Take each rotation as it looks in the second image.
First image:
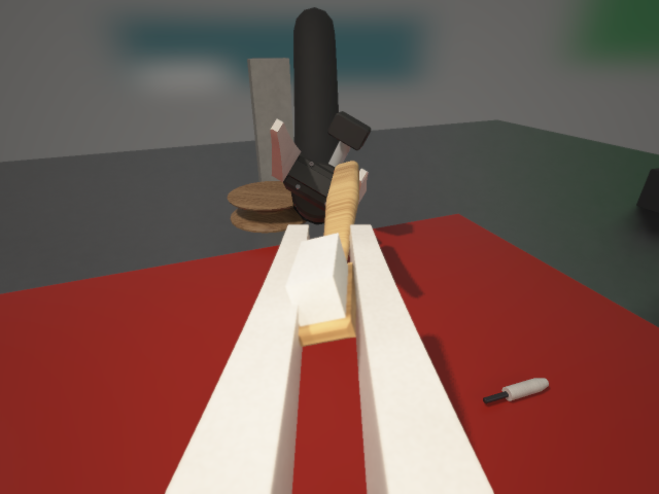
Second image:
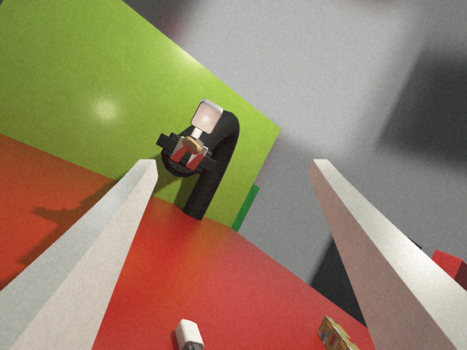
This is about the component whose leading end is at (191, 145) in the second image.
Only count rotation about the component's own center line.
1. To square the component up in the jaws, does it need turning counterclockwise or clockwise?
Counterclockwise
